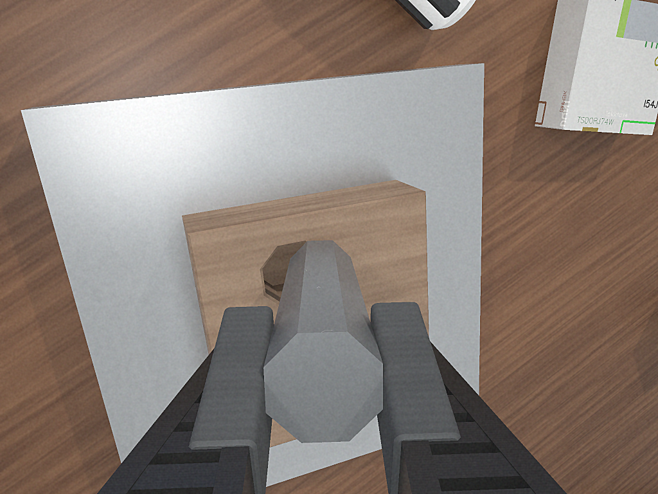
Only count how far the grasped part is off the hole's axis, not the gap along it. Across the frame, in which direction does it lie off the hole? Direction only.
right
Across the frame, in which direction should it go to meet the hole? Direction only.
left
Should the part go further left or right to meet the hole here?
left
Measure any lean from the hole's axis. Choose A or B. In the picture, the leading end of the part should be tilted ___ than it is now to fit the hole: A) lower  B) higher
B
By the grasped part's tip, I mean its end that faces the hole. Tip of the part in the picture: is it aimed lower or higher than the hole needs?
lower
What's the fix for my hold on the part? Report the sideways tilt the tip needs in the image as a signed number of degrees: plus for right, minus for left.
-18°
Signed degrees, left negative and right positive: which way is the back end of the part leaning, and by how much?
-18°
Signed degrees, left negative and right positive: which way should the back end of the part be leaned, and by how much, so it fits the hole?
+18°
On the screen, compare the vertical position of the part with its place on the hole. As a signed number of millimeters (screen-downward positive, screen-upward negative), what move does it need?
+4.1 mm
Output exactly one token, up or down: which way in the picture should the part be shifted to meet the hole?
down
